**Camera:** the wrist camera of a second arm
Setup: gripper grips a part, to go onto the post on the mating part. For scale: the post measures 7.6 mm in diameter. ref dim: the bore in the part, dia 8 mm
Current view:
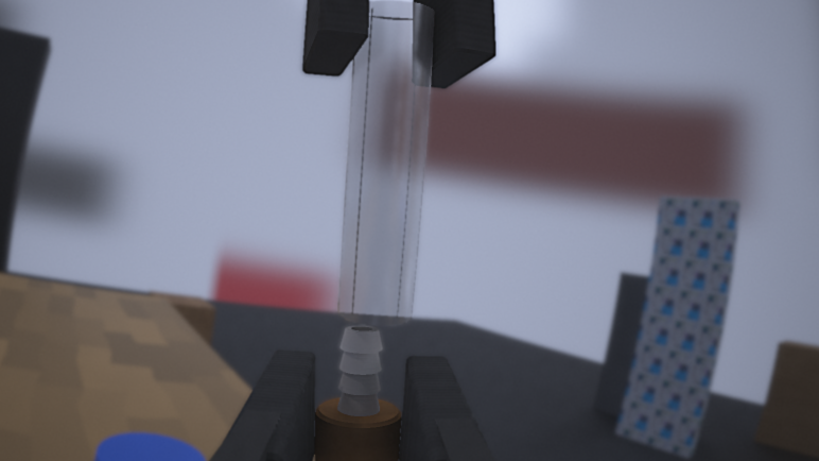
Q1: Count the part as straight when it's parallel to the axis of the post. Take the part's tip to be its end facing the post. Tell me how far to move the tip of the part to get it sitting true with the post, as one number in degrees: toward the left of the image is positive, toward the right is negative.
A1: -1.8°
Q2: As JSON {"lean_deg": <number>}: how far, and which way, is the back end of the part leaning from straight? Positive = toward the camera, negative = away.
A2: {"lean_deg": 9.4}
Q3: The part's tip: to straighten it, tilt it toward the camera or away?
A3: Toward, by 9.4°.
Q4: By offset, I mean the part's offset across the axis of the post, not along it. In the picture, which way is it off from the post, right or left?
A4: right
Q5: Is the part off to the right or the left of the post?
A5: It's off to the right.
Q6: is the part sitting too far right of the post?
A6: yes
